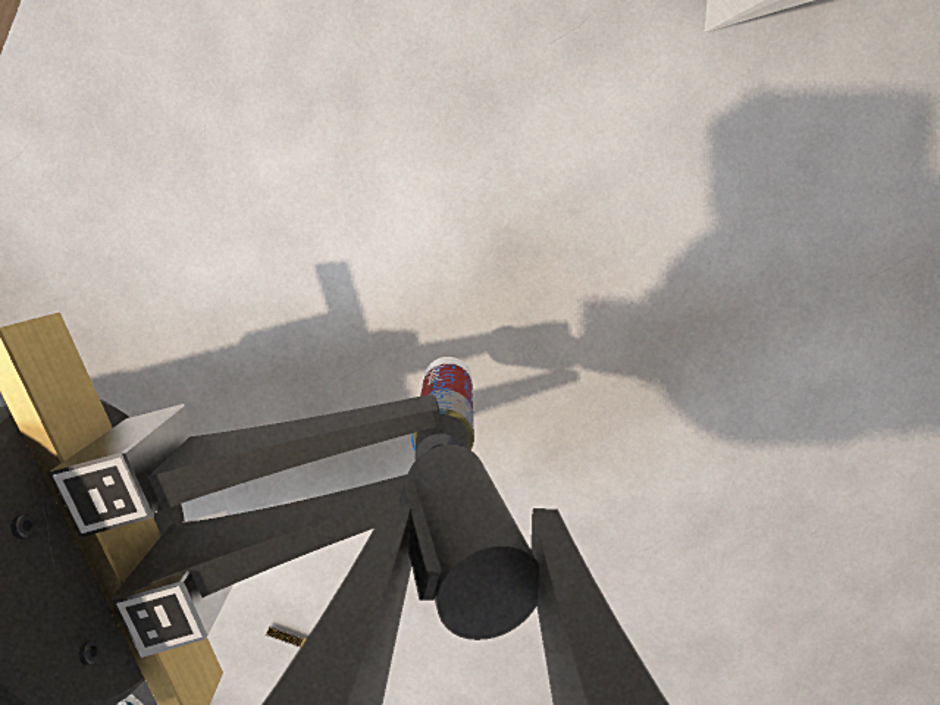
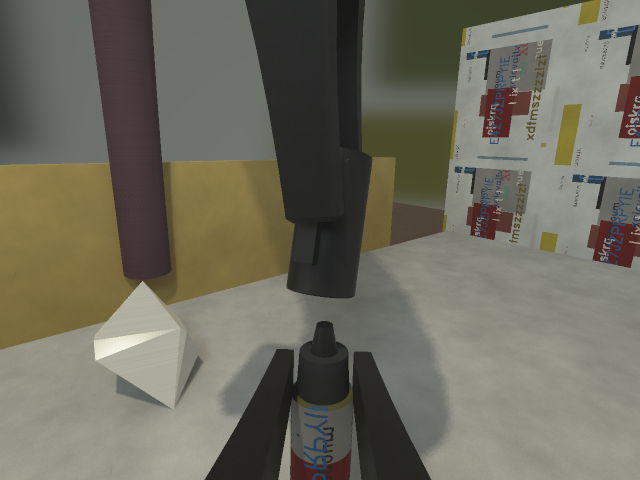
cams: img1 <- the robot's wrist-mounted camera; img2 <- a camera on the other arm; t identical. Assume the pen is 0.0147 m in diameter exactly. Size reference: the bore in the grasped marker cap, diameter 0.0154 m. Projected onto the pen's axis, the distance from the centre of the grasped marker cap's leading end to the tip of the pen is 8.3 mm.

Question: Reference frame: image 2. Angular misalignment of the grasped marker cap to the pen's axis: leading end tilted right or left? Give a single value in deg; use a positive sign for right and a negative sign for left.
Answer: -6
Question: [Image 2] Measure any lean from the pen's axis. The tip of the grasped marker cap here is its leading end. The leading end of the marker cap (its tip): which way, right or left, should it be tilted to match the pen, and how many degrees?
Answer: Right, 6°
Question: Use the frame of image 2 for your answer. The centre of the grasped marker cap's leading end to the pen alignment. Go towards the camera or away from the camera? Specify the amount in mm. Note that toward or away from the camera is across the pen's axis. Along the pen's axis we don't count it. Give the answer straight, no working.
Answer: Towards, 2.2 mm
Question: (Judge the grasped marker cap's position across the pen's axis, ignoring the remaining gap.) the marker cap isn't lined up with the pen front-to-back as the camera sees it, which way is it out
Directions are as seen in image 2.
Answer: back, away from the camera
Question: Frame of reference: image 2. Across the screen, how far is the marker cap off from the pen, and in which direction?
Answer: 1.4 mm to the left
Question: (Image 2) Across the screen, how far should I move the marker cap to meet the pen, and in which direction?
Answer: 1.4 mm to the right
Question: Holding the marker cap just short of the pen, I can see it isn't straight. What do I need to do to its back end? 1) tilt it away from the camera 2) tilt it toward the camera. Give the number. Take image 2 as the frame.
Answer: 2
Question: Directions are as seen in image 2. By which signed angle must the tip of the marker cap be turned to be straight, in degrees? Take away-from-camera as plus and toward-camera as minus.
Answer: +13°
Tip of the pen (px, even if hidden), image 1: (439, 471)
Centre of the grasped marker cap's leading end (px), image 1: (445, 481)
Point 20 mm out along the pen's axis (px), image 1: (435, 516)
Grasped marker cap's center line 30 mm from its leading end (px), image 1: (480, 567)
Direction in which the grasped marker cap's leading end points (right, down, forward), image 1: [-0.26, -0.29, 0.92]
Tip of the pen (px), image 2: (324, 324)
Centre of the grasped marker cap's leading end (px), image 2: (320, 291)
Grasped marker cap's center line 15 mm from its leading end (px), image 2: (327, 236)
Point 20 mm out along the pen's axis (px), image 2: (326, 251)
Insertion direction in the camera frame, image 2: [-0.03, 0.98, 0.21]
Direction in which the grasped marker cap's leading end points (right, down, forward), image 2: [-0.13, 0.99, -0.01]
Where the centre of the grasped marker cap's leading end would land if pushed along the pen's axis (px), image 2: (319, 320)
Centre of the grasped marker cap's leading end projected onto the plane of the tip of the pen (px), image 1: (446, 464)
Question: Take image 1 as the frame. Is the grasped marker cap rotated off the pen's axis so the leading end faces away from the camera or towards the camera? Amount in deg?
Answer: Towards, 1°
